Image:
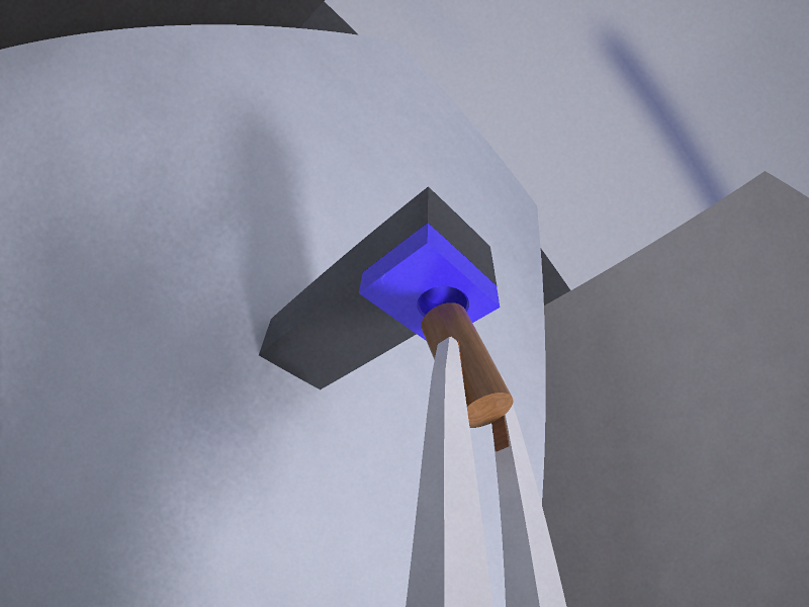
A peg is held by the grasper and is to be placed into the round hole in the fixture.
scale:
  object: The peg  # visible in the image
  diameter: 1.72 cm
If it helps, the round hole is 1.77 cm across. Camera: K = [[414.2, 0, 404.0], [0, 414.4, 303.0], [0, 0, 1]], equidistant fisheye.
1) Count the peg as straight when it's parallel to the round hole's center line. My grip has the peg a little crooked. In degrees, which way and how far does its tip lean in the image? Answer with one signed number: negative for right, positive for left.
18°
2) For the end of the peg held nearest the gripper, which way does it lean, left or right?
right
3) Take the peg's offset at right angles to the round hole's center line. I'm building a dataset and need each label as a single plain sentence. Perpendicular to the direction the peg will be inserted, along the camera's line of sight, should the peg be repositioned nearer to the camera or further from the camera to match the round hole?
It should be repositioned nearer to the camera.
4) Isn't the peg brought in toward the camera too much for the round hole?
No
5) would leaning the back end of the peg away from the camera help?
yes
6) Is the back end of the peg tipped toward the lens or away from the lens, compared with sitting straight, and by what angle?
Toward the lens, 3°
